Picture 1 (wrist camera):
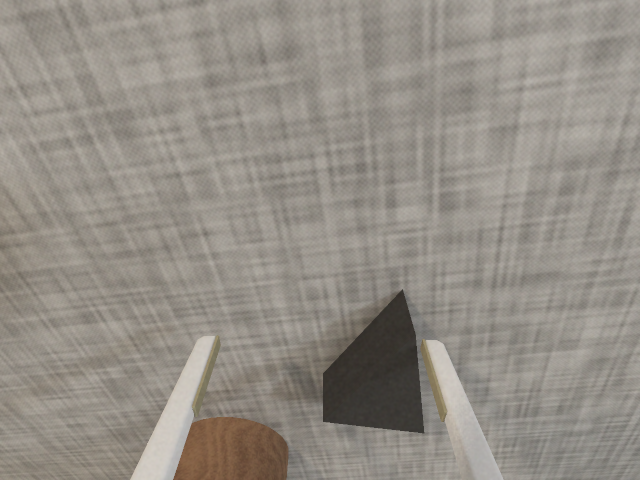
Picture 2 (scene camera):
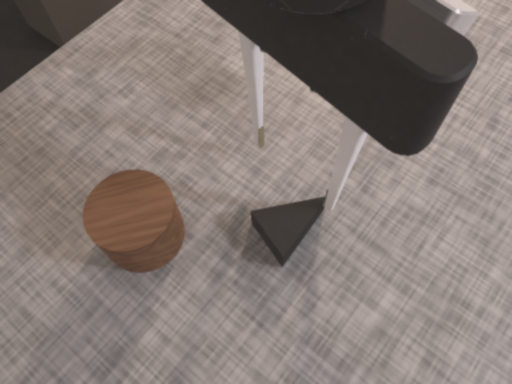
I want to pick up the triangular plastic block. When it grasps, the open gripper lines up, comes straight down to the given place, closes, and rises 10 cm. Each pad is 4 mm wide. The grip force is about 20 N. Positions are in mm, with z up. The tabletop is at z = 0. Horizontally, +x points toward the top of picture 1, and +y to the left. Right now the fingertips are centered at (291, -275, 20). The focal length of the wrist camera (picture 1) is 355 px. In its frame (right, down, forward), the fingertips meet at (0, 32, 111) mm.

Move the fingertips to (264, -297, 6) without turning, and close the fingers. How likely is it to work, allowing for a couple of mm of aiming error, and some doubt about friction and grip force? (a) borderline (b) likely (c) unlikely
b

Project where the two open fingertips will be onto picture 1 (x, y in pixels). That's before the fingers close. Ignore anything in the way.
(296, 361) and (459, 364)

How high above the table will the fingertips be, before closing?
6 mm
